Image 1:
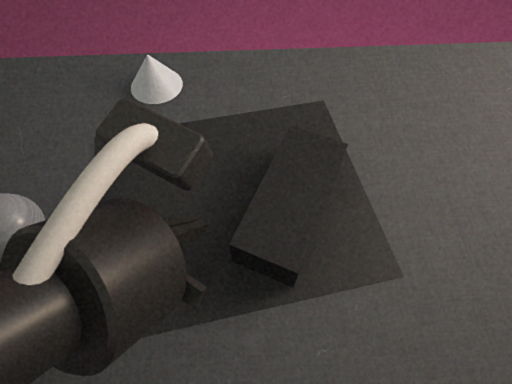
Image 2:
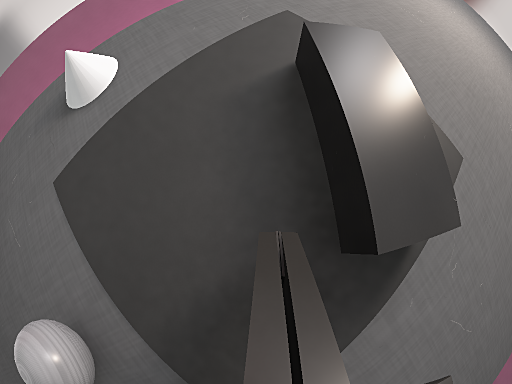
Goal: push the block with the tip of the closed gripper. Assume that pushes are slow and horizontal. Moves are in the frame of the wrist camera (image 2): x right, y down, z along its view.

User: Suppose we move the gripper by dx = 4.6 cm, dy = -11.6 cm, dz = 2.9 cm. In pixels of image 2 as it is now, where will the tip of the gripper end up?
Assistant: (336, 48)

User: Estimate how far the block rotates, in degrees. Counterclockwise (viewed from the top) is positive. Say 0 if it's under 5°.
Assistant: -12
